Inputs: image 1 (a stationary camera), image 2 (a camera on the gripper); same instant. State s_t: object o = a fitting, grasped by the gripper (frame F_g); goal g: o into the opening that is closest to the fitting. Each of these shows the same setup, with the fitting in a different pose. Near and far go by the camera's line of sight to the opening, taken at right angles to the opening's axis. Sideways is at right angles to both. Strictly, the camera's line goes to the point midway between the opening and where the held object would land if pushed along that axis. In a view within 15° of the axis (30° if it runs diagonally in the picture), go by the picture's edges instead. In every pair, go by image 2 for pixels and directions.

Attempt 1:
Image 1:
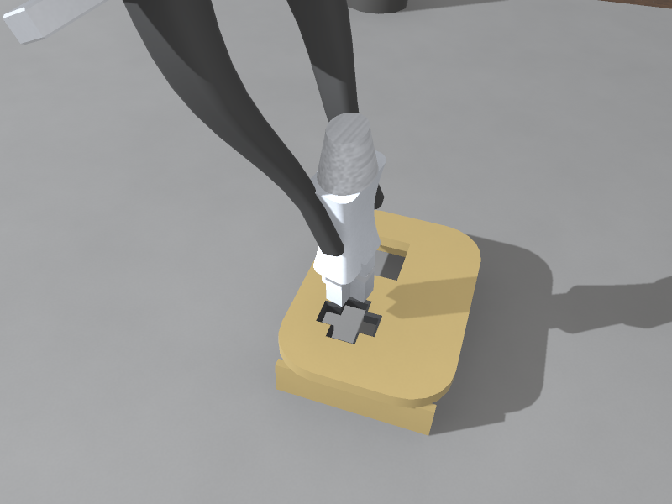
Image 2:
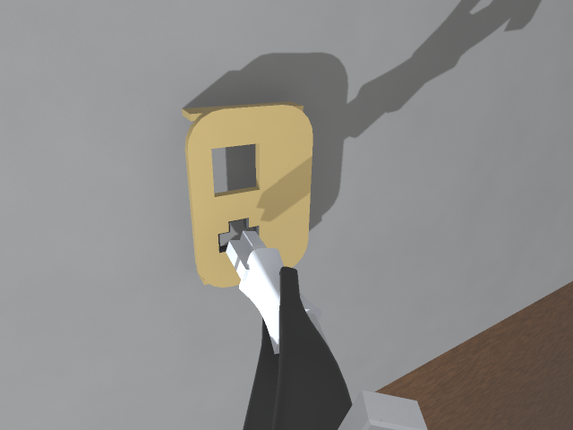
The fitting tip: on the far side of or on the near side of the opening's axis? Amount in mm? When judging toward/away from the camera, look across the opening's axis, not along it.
Near side, 4.0 mm
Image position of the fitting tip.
(243, 245)
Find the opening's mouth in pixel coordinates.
(239, 239)

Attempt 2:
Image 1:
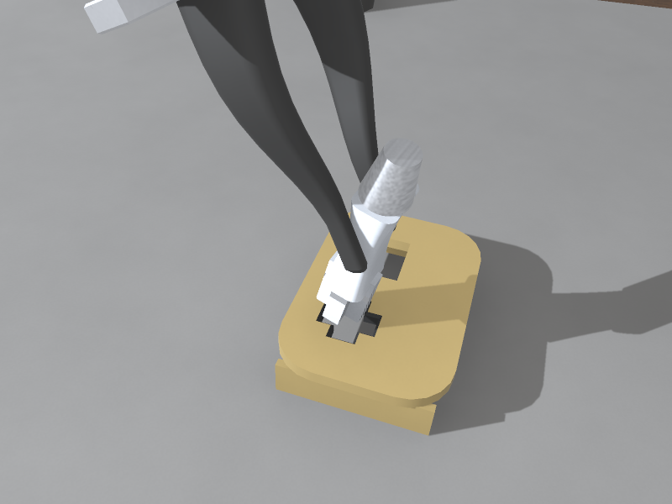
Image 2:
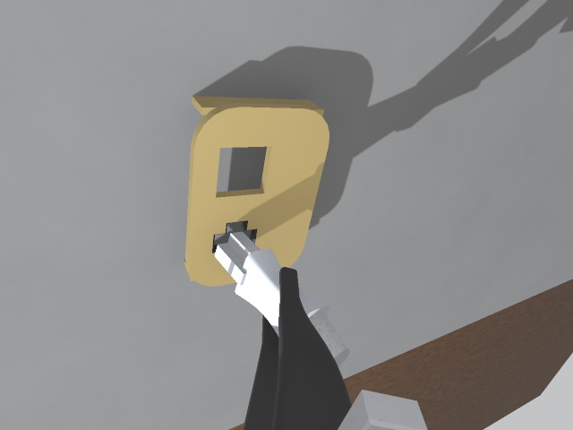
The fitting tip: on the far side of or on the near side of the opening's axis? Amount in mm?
Near side, 2.2 mm
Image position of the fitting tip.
(231, 247)
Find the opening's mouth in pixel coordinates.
(235, 240)

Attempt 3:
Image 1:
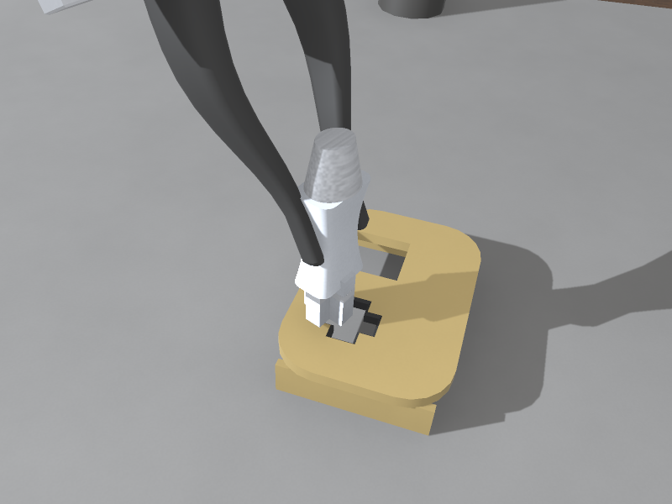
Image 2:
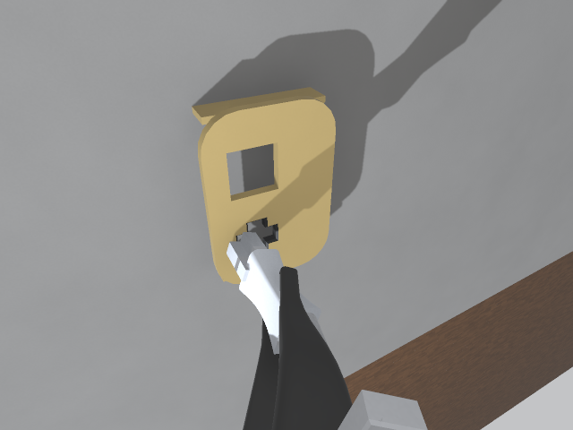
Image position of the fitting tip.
(244, 246)
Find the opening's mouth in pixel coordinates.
(258, 238)
